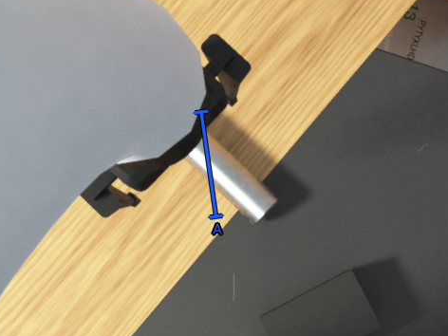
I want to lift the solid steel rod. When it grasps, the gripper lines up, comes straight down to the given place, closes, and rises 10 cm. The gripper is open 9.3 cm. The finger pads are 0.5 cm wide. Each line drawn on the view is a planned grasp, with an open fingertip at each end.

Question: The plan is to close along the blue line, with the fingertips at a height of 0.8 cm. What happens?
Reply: It swings in the fingers, since they grip too far from its center of mass.
